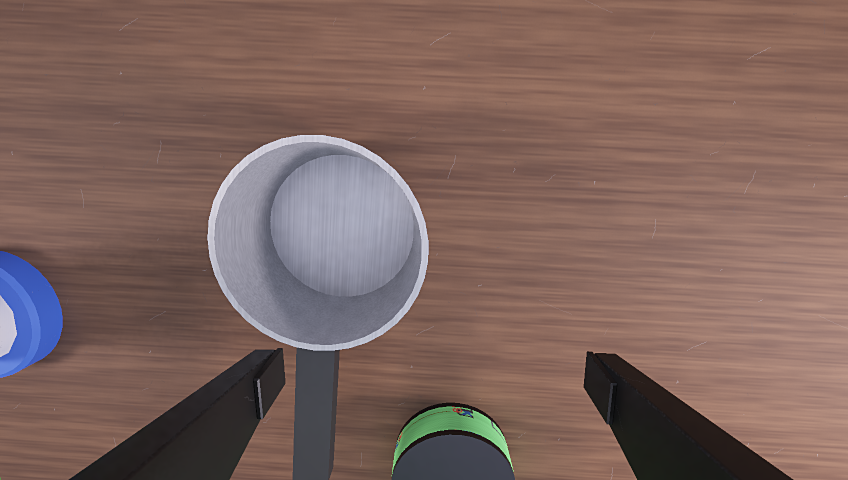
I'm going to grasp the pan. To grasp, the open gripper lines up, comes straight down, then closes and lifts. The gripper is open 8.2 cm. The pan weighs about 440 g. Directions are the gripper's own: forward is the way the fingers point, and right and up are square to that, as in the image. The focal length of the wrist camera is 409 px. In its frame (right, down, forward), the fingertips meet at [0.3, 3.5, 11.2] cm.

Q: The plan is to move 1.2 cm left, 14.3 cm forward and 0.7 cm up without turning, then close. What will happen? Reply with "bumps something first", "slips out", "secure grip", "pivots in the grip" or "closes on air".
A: secure grip

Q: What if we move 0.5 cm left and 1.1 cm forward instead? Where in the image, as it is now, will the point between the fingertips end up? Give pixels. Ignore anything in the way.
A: [415, 348]

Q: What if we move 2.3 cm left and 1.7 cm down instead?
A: [352, 420]

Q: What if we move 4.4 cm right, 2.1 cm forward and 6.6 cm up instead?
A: [588, 122]

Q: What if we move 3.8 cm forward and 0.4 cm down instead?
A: [433, 322]

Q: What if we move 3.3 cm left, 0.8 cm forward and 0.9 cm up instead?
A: [318, 325]

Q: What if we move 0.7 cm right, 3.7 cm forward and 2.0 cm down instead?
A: [451, 365]

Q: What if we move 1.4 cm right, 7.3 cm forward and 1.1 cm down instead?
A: [465, 306]
